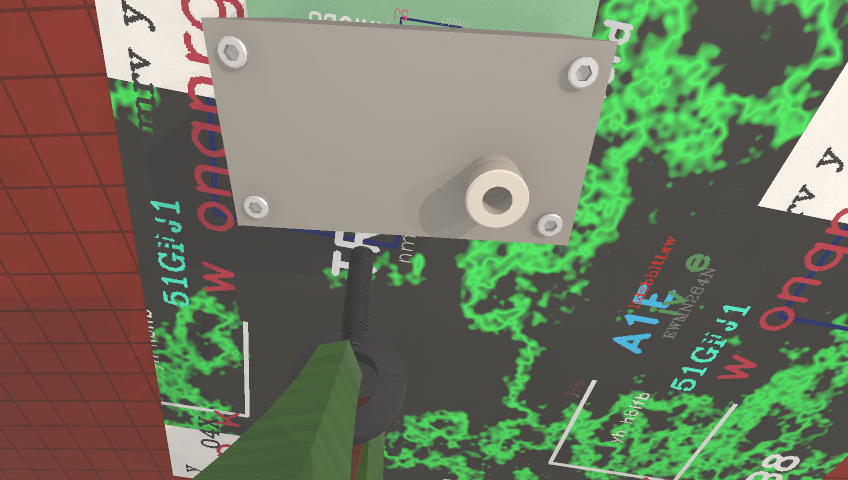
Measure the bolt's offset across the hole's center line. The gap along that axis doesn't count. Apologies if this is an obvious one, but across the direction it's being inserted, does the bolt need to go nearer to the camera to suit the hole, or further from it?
nearer
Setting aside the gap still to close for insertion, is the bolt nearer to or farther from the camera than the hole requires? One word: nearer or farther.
farther
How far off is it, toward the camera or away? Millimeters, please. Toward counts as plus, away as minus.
-13.3 mm
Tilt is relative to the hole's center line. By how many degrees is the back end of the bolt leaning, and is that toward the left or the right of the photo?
5°, toward the right.
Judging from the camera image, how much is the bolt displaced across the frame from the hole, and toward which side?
26.4 mm toward the left
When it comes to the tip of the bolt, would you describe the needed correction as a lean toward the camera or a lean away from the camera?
Away
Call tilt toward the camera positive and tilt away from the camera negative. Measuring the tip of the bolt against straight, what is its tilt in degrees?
+15°
